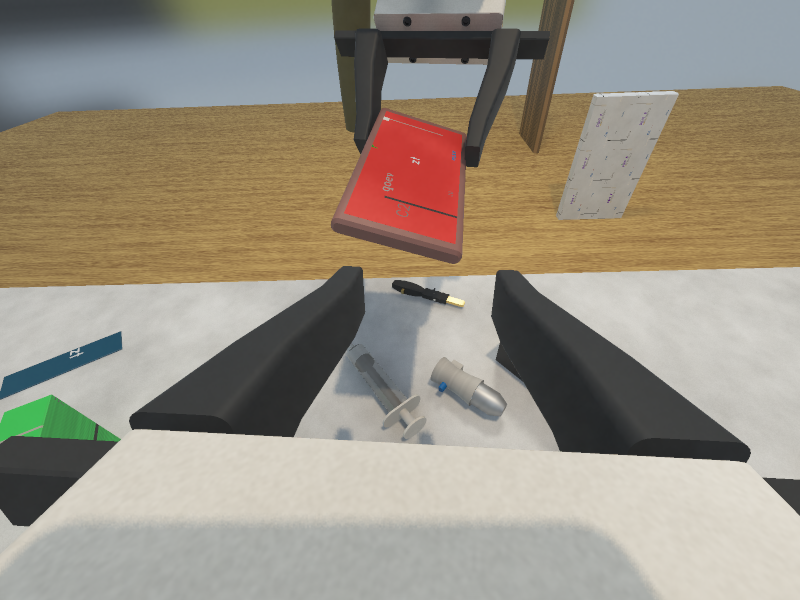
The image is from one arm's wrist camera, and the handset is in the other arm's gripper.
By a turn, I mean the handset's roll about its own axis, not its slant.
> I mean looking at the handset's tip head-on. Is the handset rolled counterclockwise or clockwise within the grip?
Clockwise
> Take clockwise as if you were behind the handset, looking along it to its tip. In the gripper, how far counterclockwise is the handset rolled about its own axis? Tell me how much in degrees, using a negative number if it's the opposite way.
17
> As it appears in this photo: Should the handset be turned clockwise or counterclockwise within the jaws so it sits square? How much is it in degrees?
17° counterclockwise
